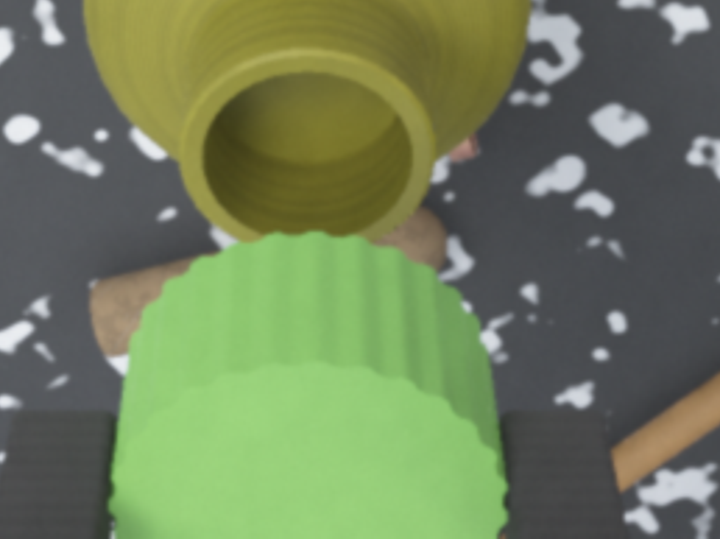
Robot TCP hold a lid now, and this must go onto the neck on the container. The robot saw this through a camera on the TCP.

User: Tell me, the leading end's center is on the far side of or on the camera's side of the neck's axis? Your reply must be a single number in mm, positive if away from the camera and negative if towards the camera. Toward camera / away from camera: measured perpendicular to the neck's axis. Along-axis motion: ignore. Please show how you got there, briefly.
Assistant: Leading end at [308, 374], neck at [307, 159]
Gap along the axis ≈ 30.7 mm
Pushed straight on, it lands at [308, 167]
Its miss has a component of 7.8 px away from the camera
Scale that way ≈ 7.45 px/mm
Offset = 7.8 / 7.45 = 1.0 mm
Answer: 1.0

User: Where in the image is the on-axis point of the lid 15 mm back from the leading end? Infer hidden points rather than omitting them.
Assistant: [308, 505]

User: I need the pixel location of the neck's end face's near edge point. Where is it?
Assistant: [307, 56]

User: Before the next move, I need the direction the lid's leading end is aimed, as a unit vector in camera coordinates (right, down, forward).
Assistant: [0.00, -0.45, 0.89]

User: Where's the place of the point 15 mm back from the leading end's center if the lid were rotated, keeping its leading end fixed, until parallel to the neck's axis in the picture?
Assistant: [308, 505]
